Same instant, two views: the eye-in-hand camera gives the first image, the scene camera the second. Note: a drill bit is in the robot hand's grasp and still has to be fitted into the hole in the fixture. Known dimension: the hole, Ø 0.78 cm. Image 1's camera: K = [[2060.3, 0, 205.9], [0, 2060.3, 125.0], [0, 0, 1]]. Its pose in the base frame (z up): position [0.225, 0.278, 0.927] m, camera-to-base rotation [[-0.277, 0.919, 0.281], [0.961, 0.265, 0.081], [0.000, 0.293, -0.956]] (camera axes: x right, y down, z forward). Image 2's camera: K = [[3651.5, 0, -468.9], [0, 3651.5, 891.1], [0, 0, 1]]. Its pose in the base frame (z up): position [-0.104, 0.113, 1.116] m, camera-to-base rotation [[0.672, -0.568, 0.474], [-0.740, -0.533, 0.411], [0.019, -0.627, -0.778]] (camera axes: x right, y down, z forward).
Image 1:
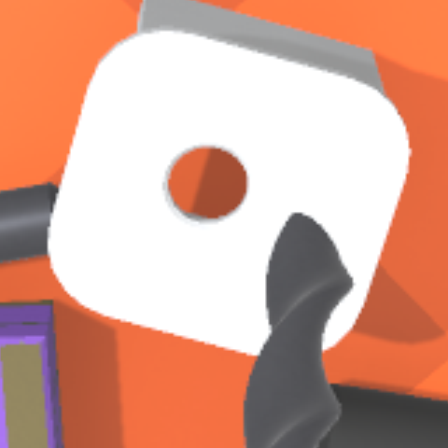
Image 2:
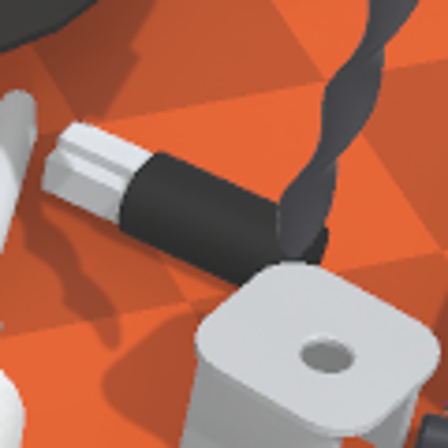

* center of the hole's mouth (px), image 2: [326, 353]
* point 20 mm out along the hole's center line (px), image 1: [208, 260]

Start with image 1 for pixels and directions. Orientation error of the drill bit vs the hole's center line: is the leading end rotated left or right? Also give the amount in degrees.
right, 7°
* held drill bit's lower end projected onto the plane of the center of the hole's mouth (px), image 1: [305, 178]
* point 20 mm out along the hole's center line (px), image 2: [352, 253]
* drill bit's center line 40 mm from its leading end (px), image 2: [385, 12]
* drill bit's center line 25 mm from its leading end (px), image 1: [292, 408]

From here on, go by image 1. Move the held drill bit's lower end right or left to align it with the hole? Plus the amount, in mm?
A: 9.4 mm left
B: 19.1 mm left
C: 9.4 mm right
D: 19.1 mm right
A
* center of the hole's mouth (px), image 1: [208, 186]
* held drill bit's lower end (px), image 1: [314, 246]
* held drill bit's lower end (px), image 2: [288, 243]
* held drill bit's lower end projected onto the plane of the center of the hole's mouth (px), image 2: [266, 337]
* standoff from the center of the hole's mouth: 18.8 mm

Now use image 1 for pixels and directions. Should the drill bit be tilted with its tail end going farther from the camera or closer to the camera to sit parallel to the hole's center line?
closer

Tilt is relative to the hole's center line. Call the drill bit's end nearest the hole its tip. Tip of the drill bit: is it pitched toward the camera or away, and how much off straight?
Toward, 9°
